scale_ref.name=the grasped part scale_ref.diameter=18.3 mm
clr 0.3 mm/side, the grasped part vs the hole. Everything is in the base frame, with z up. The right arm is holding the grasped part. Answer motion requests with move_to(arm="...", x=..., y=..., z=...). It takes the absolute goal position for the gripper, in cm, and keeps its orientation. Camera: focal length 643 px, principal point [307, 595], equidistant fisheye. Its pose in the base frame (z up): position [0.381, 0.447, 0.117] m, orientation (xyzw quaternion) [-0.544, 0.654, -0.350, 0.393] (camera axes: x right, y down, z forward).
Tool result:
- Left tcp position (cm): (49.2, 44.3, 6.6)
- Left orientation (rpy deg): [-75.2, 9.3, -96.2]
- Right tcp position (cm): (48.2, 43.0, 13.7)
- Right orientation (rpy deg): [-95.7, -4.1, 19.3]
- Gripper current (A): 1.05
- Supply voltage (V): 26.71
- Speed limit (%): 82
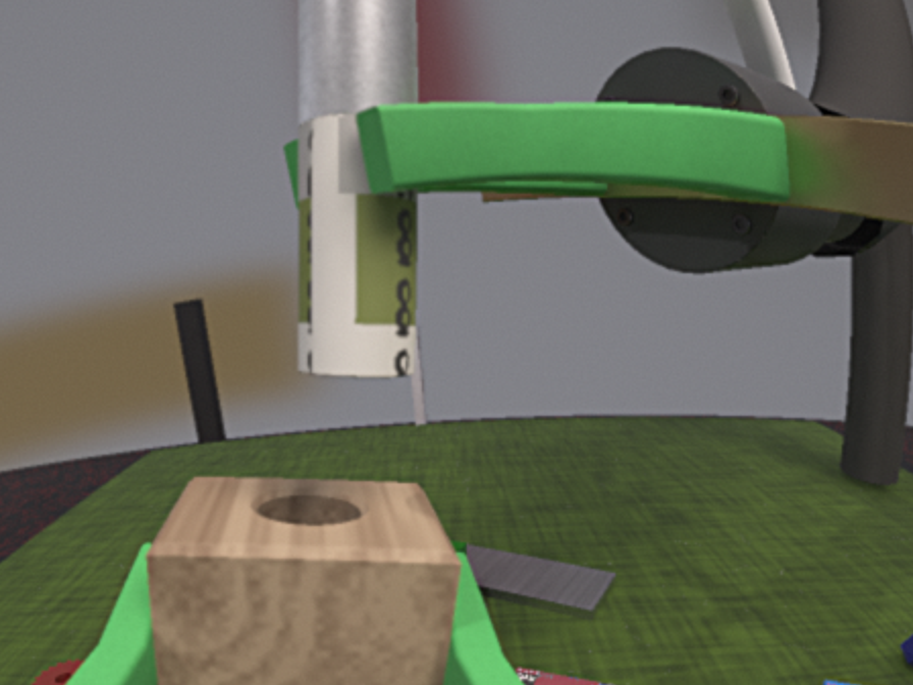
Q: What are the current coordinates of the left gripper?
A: (49.2, 44.3, 6.6)

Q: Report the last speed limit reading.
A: 82%
